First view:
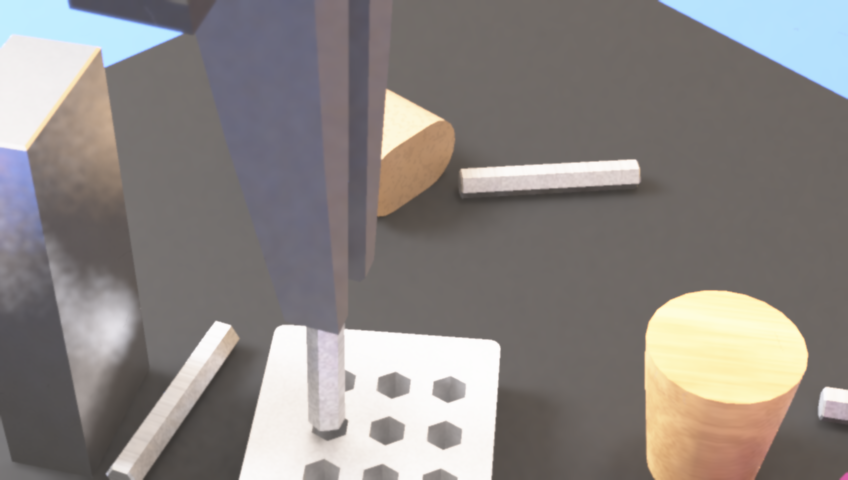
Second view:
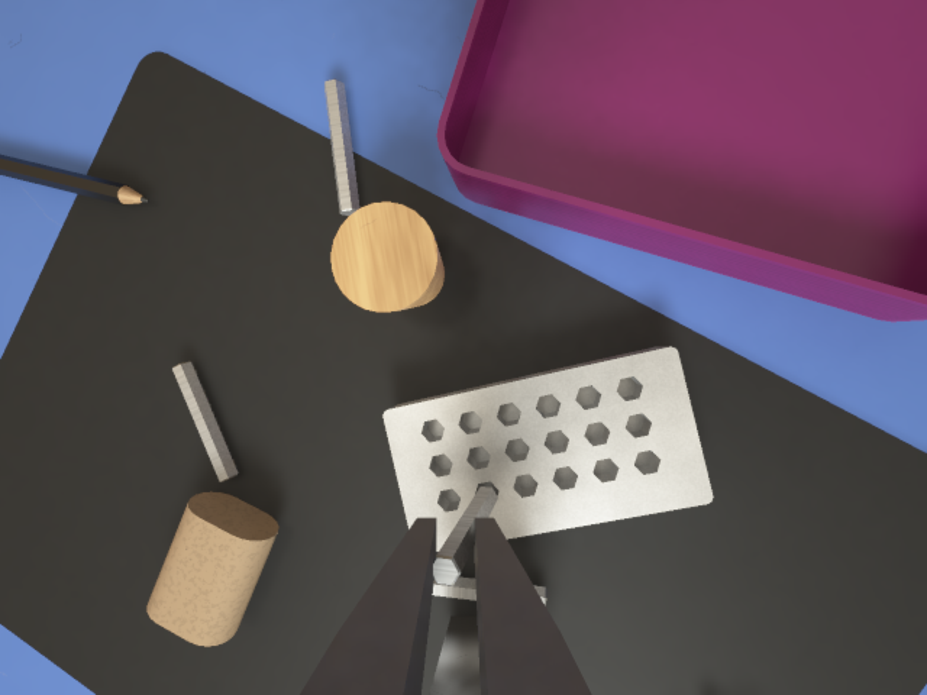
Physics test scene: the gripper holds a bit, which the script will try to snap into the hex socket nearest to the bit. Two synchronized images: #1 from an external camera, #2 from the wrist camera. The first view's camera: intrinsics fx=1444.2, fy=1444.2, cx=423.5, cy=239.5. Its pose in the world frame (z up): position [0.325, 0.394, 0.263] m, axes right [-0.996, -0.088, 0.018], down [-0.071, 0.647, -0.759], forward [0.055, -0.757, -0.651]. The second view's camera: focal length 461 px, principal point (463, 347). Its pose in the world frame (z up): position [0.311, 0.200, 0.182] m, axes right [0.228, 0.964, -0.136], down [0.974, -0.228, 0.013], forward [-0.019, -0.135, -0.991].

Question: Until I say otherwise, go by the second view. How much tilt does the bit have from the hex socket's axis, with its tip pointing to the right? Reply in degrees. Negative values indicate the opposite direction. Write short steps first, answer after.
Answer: Tip at (486, 496)
50 mm back along its center line: (447, 566)
If it were straight, that would be at (469, 562)
The difference has a component of 21.1 px to the left
At about 3.95 px/mm, that's 21.1 / 3.95 = 5.3 mm
Its tail end leans asin(5.3 / 50) = 6° that way, so its tip points to the right
Answer: 6

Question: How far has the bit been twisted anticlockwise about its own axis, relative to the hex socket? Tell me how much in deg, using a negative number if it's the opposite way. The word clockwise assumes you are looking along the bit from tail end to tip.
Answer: -13

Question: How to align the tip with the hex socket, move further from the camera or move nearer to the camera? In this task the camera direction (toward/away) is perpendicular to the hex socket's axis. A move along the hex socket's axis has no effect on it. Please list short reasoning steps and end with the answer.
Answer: The second view: tip at (486, 496), hex socket at (486, 493)
The first view: tip at (326, 421), hex socket at (330, 426)
Let g be the gap along the axis, d the offset away from the second view's camera, and s the offset to the right in the second view
s ≈ 0.3 mm
In the second view it looks 1.1 mm out along the axis: 0.32 g + 0.95 d = 1.1
In the first view it looks 1.1 mm out along the axis: 0.67 g + 0.45 d - 0.59 s = 1.1
Solving: g = 1.5 mm, d = 0.7 mm
Answer: Nearer

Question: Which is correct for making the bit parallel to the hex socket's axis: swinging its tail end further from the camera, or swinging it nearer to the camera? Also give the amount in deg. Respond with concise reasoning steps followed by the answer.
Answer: Tip at (486, 496)
50 mm back along its center line: (447, 566)
If it were straight, that would be at (469, 562)
The difference has a component of 11.5 px further from the camera
At about 3.83 px/mm, that's 11.5 / 3.83 = 3.0 mm
Its tail end leans asin(3.0 / 50) = 3° that way, so its tip points nearer to the camera
Answer: Nearer, 3°
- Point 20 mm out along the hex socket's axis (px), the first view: (327, 364)
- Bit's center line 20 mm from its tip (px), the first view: (325, 352)
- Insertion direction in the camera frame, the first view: [-0.02, 0.76, 0.65]
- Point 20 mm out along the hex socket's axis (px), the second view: (481, 513)
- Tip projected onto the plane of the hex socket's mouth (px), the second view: (487, 495)
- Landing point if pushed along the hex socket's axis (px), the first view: (327, 425)

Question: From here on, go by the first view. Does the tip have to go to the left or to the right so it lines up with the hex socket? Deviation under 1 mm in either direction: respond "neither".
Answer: neither
